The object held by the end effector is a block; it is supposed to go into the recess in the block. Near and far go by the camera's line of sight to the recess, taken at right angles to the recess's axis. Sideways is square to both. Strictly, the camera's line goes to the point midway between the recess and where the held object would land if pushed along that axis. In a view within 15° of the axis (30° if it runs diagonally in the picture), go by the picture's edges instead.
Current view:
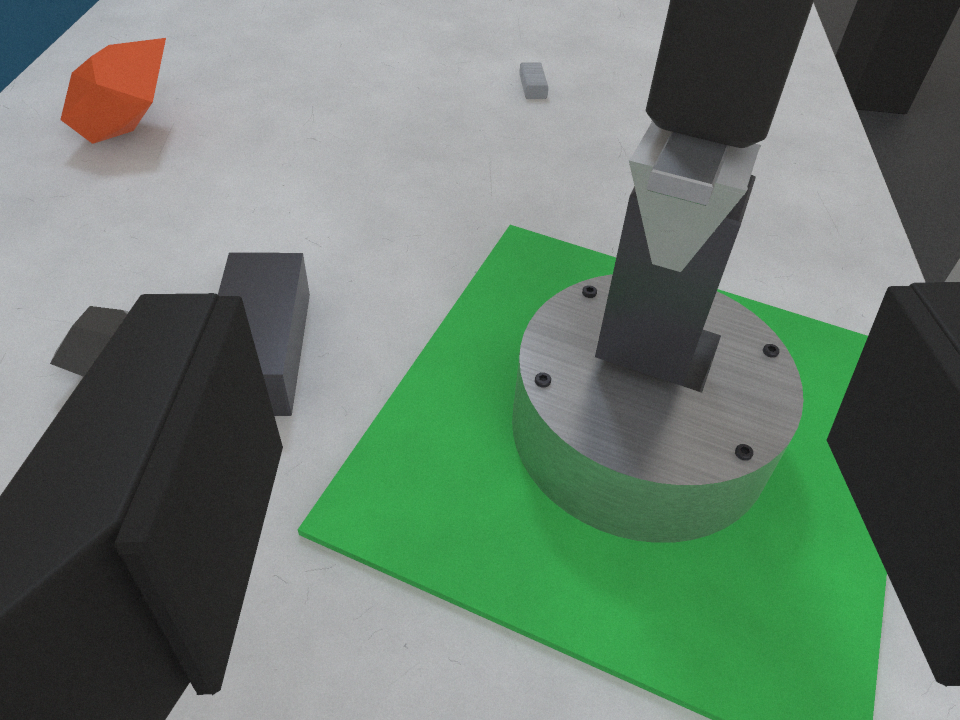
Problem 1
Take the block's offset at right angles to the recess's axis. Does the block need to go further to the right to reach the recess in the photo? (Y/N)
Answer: Y

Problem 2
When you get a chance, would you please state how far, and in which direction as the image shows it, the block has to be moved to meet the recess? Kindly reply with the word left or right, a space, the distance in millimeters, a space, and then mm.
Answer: right 5.1 mm

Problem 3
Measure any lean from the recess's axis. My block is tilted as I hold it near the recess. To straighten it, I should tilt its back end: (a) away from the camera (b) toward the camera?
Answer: a

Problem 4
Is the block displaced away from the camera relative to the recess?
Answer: No

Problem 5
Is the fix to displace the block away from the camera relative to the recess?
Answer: Yes

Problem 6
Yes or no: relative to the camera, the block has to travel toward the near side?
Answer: No
